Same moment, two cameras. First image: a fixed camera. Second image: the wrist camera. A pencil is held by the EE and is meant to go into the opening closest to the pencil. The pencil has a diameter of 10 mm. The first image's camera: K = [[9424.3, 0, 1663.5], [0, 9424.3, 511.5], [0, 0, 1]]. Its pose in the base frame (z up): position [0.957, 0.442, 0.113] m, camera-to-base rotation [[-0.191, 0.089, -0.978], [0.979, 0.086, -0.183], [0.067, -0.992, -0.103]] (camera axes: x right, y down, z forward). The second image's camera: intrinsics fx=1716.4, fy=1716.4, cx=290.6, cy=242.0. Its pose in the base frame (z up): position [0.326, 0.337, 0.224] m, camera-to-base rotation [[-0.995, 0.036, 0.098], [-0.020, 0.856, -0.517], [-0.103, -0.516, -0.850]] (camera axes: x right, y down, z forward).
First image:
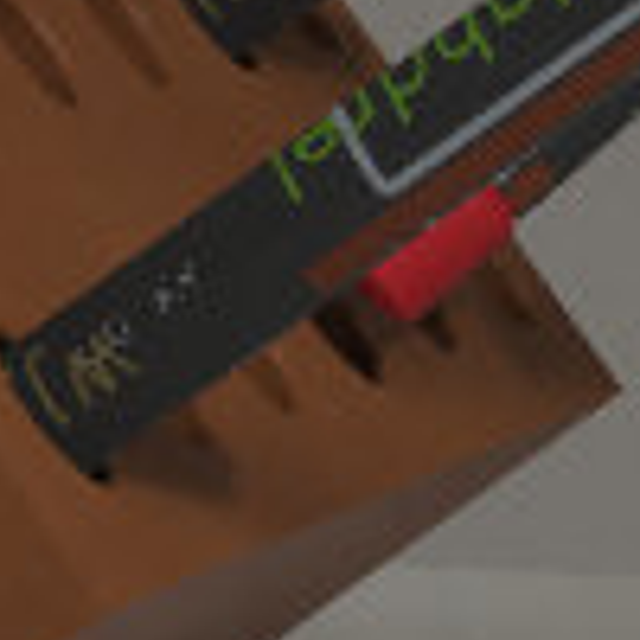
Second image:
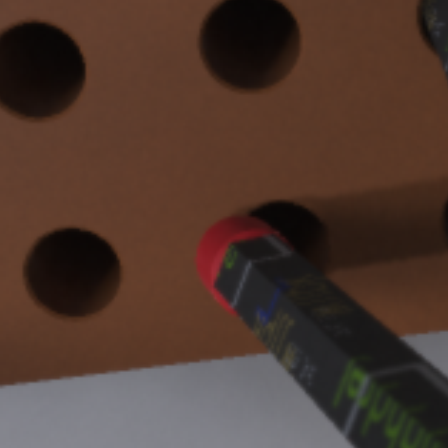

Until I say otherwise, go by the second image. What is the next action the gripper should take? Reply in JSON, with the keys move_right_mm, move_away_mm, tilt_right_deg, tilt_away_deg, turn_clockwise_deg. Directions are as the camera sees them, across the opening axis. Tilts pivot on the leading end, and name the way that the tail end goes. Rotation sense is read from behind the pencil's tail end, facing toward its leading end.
{"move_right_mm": 5.0, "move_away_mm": 0.0, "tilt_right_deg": -13, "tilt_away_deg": 9, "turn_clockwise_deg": 0}
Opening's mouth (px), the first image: (331, 314)
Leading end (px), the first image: (350, 277)
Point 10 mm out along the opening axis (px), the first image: (448, 229)
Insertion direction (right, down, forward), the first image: [-0.81, 0.57, 0.13]
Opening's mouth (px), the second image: (281, 247)
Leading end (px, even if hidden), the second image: (237, 256)
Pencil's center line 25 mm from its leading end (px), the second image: (287, 305)
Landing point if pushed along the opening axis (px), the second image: (238, 246)
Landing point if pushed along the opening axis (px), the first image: (307, 309)
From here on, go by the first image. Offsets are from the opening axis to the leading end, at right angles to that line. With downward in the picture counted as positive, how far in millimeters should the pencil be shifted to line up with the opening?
+1.2 mm
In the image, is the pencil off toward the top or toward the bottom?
Top
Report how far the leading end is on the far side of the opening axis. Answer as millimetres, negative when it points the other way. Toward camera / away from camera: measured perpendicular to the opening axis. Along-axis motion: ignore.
-4.9
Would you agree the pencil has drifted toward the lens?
Yes
